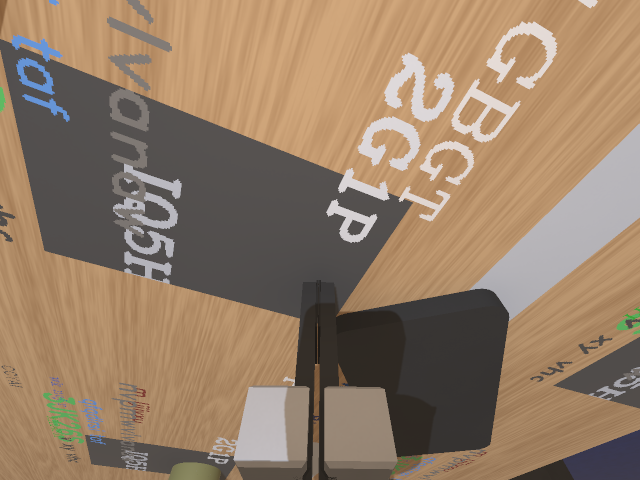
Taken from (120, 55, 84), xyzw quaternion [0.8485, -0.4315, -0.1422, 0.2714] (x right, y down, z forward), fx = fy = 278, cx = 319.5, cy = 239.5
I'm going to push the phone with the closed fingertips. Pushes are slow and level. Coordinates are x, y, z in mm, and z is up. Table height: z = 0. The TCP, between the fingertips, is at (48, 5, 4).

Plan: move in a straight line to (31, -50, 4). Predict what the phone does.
It slides along with almost no turn.
